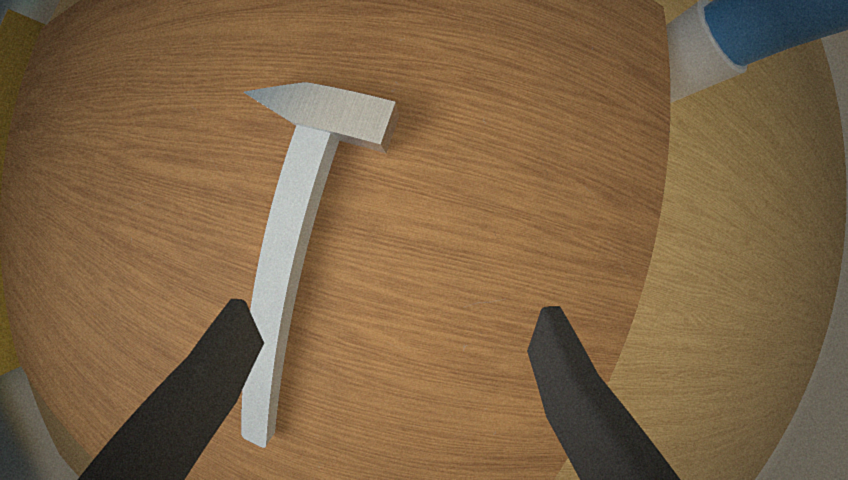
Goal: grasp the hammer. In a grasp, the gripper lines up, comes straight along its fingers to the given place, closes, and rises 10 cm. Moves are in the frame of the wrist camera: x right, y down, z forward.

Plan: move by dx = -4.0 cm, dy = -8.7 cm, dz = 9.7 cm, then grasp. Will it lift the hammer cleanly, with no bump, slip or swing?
Yes

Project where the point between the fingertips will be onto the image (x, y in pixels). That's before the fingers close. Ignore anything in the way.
(343, 140)

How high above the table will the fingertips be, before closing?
0.9 cm

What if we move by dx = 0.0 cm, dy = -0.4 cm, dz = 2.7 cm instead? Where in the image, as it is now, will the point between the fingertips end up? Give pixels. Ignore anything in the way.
(396, 300)

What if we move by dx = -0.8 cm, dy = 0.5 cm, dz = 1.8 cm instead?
(369, 332)
